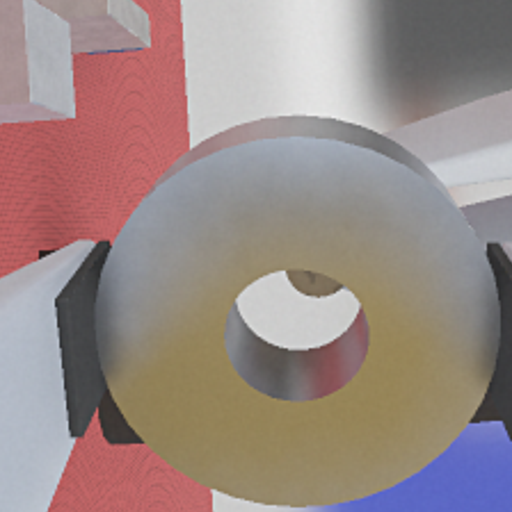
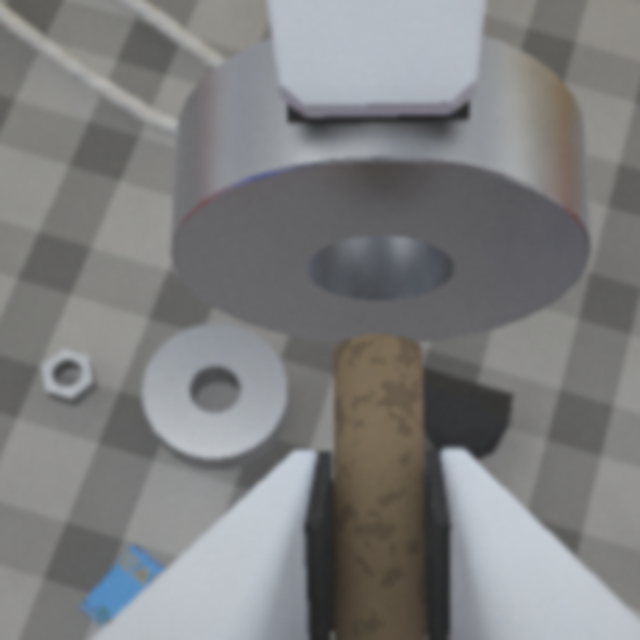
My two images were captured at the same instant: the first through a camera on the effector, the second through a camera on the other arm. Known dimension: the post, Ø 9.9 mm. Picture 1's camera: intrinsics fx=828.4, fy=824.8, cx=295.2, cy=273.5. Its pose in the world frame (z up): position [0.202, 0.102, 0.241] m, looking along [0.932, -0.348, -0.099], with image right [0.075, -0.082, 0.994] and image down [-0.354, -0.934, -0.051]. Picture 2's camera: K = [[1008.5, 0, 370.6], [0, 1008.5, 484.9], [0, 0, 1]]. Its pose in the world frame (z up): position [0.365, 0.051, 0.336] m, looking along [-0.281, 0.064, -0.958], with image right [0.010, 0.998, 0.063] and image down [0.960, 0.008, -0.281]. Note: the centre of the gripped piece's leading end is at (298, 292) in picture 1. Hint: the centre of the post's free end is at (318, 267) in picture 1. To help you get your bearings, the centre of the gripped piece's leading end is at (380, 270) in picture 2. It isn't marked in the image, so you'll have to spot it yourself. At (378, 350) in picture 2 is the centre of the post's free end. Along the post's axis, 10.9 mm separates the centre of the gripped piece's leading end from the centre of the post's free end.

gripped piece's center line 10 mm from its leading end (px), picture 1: (297, 321)
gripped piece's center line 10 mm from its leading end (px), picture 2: (380, 193)
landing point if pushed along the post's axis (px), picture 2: (381, 358)
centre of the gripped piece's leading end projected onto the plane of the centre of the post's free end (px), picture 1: (299, 265)
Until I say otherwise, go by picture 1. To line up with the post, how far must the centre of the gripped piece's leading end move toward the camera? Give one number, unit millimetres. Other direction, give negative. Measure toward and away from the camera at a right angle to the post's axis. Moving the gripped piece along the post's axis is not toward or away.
-0.3
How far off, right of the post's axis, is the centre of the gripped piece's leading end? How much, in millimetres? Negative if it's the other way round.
-2.8
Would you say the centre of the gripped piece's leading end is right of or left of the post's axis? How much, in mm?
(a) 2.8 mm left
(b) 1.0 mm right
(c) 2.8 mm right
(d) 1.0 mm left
a
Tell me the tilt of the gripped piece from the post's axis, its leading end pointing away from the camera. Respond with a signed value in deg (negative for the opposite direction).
0.4
